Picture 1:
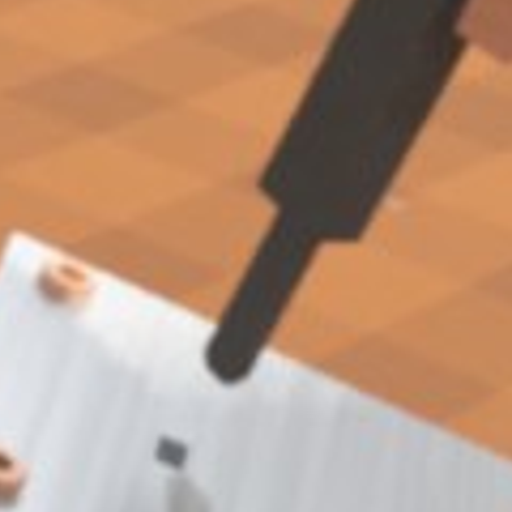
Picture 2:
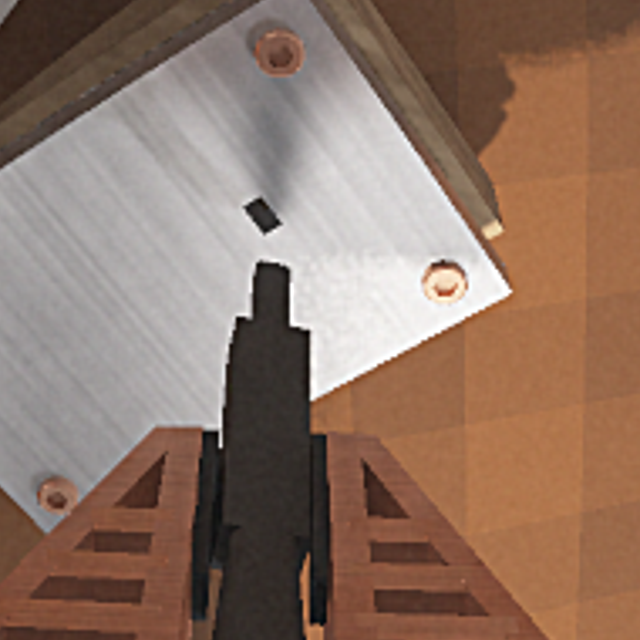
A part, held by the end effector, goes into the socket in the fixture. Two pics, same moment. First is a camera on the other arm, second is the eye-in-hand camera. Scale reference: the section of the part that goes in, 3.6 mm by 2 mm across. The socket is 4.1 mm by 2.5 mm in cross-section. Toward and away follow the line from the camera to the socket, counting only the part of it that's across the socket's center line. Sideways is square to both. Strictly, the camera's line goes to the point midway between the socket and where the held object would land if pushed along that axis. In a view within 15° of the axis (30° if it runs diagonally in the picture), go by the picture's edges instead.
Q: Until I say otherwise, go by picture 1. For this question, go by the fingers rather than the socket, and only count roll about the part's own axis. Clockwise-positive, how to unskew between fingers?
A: -9.8°

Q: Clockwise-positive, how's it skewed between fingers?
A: +9.8°

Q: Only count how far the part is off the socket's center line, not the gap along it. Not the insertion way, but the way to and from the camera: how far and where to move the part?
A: 3 mm closer to the camera

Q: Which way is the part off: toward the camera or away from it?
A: Away from the camera, 3 mm.

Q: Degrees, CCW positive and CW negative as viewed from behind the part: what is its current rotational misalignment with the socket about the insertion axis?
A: 44.0°
